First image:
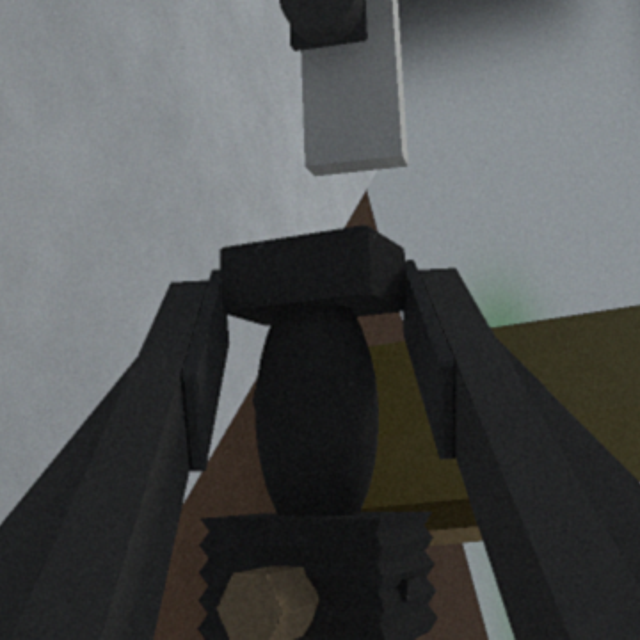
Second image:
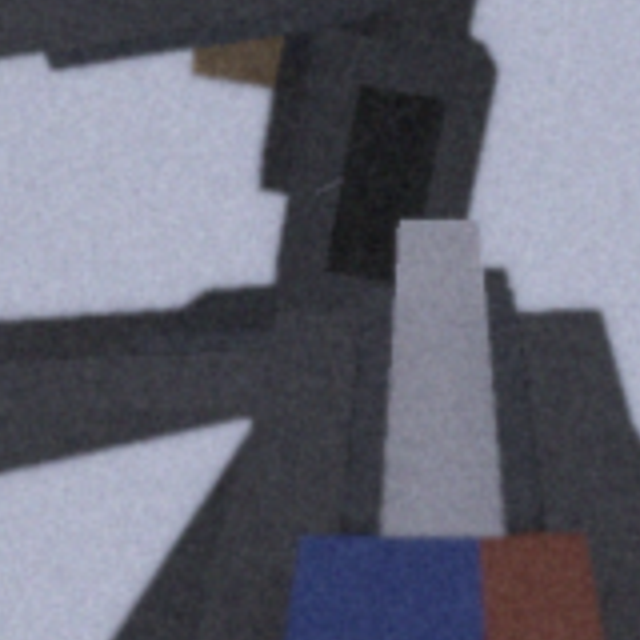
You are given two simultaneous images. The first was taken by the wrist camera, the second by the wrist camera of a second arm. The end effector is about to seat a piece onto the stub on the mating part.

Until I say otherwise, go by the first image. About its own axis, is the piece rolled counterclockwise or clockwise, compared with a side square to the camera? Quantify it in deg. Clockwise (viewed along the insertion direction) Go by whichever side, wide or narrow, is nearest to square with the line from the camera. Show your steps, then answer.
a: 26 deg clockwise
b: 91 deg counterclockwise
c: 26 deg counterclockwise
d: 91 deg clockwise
Across its leading end, its midline runs from (242, 258) to (388, 236)
Square to the camera, that would run from (231, 249) to (393, 246)
So it's rolled about 26° counterclockwise
Answer: c
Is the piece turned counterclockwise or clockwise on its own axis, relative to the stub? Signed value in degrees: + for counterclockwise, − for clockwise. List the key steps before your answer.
Across its leading end, its midline runs from (242, 258) to (388, 236)
Matched to the stub, that would run from (236, 254) to (392, 240)
So it's rolled about 12° counterclockwise
Answer: +12
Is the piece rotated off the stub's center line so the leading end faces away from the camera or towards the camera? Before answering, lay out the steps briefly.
If it were straight, the piece would be seen about 79° from end-on
It's seen about 75° from end-on
Its rear end leans 79 - 75 = 4° towards the camera, so its leading end points away from the camera
Answer: away
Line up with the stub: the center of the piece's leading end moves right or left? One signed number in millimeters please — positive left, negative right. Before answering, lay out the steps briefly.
Leading end at (312, 247), stub at (357, 166)
Gap along the axis ≈ 12.1 mm
Pushed straight on, it lands at (309, 163)
Its miss has a component of 47.4 px left
Scale that way ≈ 7.05 px/mm
Offset = 47.4 / 7.05 = 6.7 mm
Answer: -6.7
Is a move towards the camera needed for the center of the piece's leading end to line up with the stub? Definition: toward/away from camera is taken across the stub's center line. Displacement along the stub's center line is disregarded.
no
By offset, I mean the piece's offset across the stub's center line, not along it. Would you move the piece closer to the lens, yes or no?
No
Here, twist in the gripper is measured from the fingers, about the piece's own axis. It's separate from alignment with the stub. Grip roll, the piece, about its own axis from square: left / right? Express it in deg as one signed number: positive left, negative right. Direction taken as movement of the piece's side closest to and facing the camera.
+26
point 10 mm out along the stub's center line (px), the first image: (360, 234)
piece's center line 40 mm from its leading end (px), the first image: (319, 562)
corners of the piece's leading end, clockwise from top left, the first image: (216, 247), (367, 223), (406, 248), (266, 267)
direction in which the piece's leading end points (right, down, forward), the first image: [-0.02, -0.95, 0.31]
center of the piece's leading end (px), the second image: (384, 186)
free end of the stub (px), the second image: (440, 313)
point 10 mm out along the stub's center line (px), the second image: (439, 268)
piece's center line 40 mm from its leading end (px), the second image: (366, 73)
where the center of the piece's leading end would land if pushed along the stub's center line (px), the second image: (380, 234)
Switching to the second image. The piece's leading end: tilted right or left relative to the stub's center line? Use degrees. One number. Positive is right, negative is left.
+4
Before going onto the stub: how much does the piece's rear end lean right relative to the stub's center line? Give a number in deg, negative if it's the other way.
-4
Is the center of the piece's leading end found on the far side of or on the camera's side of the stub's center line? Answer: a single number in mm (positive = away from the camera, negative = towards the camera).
-5.8
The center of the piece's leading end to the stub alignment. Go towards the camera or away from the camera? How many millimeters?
away, 5.8 mm
